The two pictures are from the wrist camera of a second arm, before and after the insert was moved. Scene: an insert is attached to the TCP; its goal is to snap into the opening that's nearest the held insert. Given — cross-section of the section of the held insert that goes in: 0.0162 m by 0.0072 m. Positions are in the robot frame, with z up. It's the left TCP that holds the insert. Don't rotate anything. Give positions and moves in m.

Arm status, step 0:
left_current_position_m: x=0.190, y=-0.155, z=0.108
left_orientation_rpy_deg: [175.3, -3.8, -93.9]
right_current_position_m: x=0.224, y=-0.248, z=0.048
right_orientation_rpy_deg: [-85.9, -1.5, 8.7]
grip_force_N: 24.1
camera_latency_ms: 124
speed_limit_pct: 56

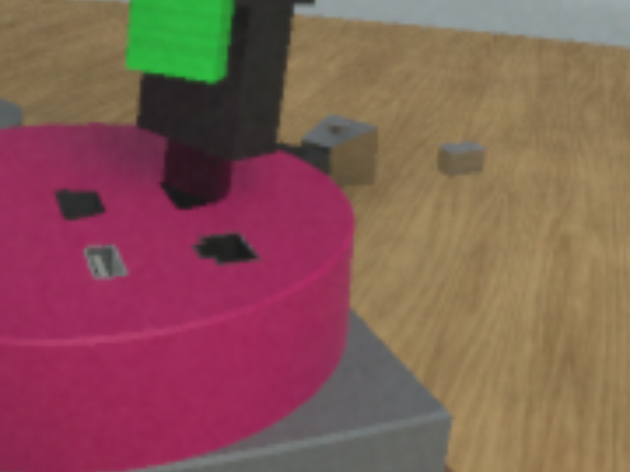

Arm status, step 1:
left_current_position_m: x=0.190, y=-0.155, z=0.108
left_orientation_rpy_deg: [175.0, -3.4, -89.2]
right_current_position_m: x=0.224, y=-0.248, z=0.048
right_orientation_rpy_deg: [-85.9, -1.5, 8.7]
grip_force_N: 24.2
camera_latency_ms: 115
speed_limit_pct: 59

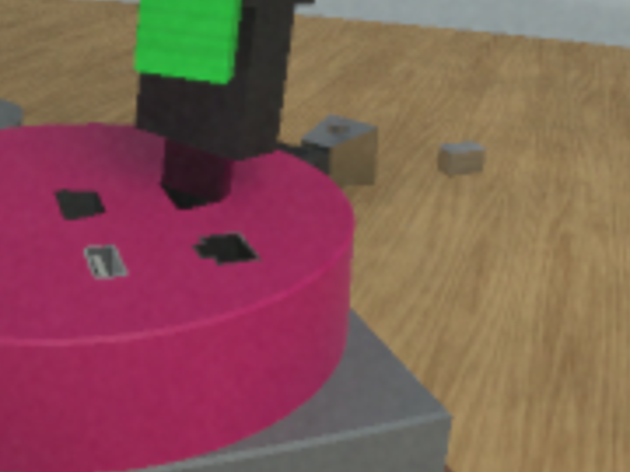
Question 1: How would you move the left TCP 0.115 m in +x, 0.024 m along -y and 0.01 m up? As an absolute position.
x=0.305, y=-0.179, z=0.118
